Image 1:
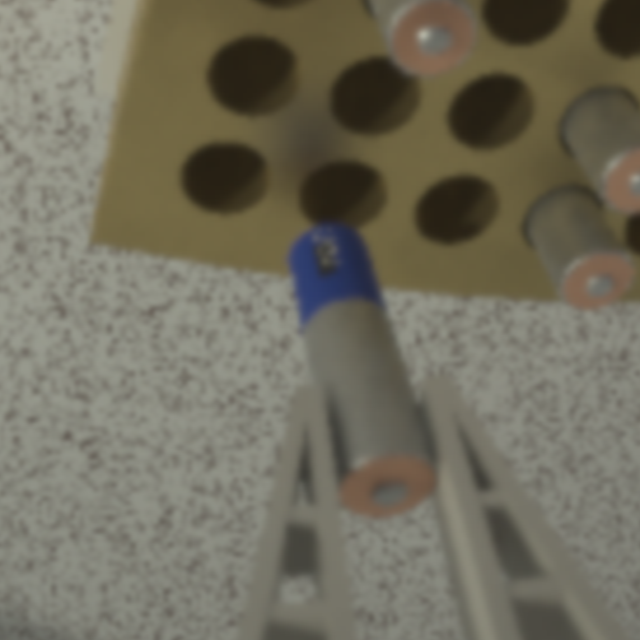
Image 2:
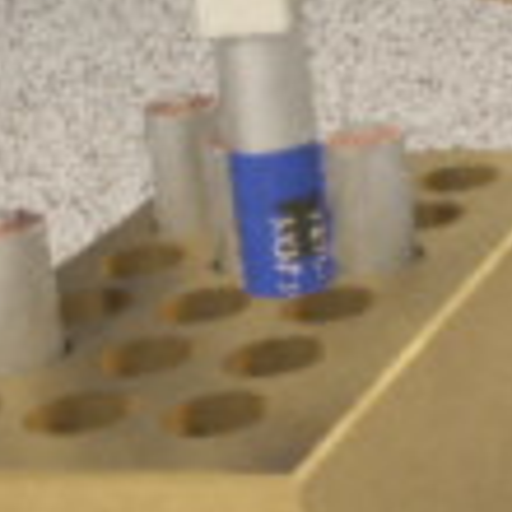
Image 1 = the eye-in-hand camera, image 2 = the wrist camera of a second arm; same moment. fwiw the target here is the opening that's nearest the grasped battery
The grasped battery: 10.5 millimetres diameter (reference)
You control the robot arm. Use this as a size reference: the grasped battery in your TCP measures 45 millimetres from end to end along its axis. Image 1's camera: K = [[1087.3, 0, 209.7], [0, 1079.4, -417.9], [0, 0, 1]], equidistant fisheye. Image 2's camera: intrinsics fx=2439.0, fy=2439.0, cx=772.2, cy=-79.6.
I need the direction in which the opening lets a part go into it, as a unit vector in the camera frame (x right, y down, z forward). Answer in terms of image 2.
[0.08, 0.98, 0.20]

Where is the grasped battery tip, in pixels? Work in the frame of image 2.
(290, 285)

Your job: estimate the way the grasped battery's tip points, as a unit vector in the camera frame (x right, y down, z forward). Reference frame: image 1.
[-0.04, 0.01, 1.00]

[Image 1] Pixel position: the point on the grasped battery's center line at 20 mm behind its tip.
(351, 346)

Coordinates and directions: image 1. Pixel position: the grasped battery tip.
(328, 254)

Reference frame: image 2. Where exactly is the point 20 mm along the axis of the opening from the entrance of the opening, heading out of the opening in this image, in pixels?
(255, 192)

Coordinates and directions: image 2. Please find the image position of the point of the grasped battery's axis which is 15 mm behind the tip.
(274, 158)

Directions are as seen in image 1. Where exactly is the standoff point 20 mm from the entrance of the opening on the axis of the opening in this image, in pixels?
(361, 279)

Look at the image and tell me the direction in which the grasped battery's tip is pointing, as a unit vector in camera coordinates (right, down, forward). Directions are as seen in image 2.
[0.09, 0.98, 0.16]

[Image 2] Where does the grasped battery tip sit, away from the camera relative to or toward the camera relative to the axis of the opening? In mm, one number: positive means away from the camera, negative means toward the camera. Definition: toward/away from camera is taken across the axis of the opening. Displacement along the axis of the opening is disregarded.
-3.6

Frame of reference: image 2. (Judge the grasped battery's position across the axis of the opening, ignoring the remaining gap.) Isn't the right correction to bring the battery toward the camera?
No

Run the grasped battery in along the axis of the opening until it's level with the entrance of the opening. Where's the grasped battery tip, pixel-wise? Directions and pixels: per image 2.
(300, 363)

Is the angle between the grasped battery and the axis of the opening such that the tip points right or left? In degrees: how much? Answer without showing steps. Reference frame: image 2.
left, 0.2°

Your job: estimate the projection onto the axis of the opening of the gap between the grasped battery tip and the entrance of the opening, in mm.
9.5 mm

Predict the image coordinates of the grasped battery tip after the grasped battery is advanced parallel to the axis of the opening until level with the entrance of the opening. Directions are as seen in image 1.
(321, 216)

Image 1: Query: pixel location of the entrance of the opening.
(343, 196)

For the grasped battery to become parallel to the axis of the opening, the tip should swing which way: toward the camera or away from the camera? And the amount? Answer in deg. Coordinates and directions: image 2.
away, 2.4°

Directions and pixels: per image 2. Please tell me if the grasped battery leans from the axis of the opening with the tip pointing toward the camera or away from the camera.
toward

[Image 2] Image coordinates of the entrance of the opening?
(276, 356)

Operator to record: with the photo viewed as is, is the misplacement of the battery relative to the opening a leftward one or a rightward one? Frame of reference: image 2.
Rightward

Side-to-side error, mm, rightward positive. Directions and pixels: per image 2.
2.5 mm
